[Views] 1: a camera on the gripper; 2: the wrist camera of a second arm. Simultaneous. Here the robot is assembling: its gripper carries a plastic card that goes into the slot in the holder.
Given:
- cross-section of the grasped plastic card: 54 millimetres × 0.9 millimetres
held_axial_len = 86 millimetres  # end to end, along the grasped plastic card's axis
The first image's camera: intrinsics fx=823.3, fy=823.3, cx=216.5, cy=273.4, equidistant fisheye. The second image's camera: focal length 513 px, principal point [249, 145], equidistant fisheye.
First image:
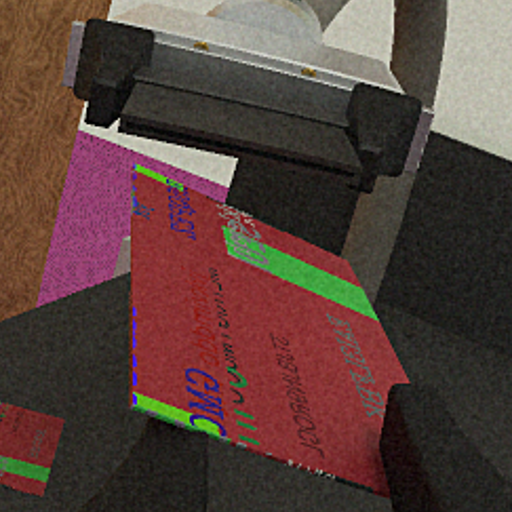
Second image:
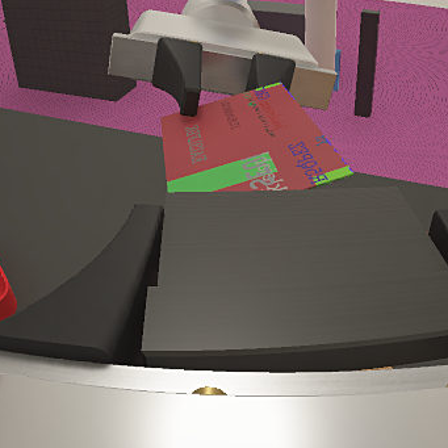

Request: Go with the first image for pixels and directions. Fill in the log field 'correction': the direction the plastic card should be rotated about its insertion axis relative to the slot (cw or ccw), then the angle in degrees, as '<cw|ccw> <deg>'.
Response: ccw 15
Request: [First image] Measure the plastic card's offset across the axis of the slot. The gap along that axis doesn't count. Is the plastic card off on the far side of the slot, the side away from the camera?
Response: Yes
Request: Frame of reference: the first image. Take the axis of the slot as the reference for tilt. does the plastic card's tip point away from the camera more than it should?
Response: no
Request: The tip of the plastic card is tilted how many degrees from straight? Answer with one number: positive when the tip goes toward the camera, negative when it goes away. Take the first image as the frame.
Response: +2°
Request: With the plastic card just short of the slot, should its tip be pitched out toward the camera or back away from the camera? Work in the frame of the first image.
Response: Back away from the camera
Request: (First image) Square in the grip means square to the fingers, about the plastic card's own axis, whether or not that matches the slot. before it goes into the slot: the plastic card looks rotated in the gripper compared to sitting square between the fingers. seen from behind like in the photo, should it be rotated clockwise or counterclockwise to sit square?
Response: counterclockwise
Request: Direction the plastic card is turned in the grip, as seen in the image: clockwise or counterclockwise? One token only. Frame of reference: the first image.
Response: clockwise
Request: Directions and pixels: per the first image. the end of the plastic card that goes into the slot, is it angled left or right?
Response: left
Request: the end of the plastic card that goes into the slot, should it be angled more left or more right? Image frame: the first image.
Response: right
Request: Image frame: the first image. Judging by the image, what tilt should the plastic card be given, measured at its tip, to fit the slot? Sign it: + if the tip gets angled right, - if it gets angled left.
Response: 6°
